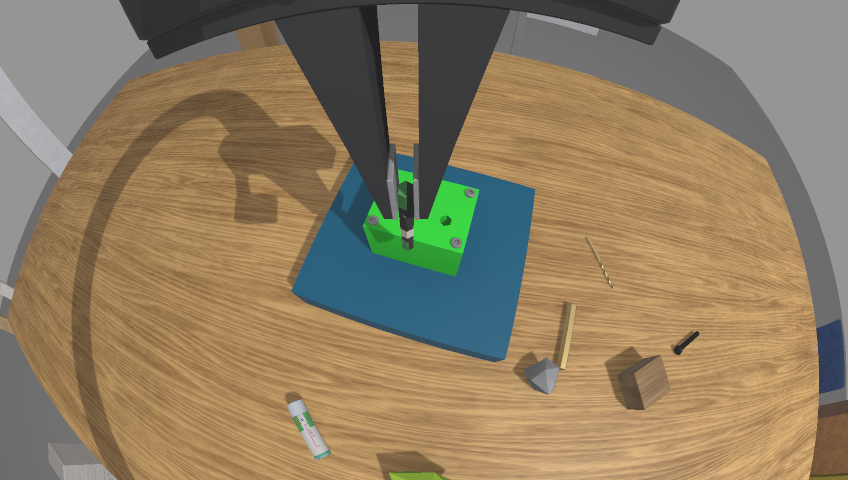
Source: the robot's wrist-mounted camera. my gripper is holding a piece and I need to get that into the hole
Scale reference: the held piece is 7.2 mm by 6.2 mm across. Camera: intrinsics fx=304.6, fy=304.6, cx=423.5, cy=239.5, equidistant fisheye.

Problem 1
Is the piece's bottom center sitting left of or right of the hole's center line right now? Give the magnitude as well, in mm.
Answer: Left, 22 mm

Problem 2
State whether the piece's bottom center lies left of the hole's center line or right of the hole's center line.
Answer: Left

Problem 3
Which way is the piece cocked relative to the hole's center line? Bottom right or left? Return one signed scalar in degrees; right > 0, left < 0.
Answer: -2

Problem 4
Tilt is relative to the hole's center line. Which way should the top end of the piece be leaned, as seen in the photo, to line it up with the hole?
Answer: Left

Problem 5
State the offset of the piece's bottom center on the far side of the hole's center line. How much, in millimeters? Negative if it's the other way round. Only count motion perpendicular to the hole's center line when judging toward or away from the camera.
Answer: -26

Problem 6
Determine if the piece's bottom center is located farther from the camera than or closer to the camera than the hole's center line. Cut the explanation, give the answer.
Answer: Closer

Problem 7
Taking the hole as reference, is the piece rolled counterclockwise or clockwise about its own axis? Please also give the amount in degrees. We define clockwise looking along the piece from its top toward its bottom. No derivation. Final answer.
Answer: Counterclockwise, 17°

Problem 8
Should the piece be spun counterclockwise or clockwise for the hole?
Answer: Clockwise

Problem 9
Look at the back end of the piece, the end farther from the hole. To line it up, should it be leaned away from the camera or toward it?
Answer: Away
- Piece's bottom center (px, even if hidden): (408, 245)
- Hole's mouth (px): (445, 220)
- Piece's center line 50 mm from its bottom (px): (406, 205)
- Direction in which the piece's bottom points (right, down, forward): [-0.03, 0.34, 0.94]
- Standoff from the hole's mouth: 16 mm
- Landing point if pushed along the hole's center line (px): (409, 256)
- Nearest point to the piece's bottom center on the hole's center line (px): (447, 207)
